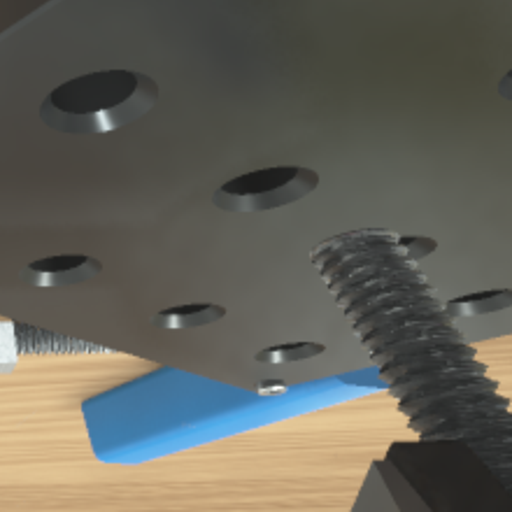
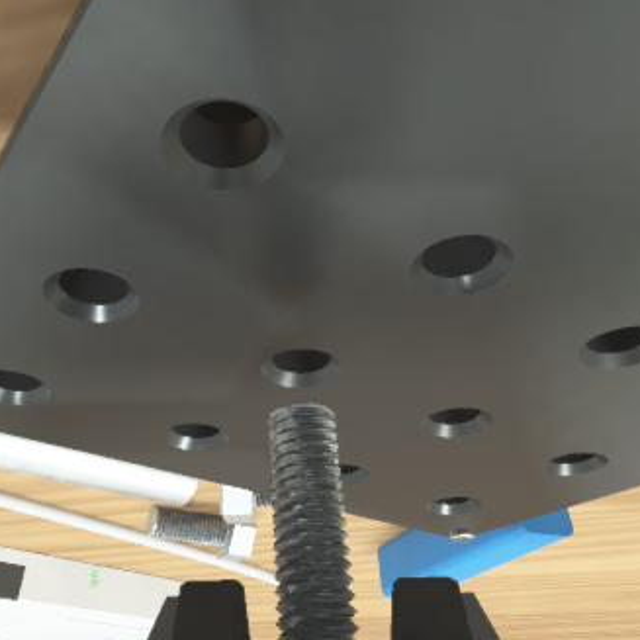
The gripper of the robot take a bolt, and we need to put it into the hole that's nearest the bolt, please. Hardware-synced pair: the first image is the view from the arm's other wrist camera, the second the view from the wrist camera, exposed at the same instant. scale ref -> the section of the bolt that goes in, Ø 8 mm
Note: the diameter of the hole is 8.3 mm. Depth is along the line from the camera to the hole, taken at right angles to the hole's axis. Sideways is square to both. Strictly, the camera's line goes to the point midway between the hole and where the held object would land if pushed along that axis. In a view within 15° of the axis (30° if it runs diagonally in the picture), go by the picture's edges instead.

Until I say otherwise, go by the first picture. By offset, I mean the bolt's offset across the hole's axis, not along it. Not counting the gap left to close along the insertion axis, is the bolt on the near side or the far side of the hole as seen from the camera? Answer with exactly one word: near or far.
near
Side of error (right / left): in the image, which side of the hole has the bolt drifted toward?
Right
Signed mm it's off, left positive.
-4.9 mm
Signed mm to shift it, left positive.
4.9 mm
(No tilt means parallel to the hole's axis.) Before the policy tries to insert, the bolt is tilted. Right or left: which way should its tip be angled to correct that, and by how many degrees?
Right, 2 degrees
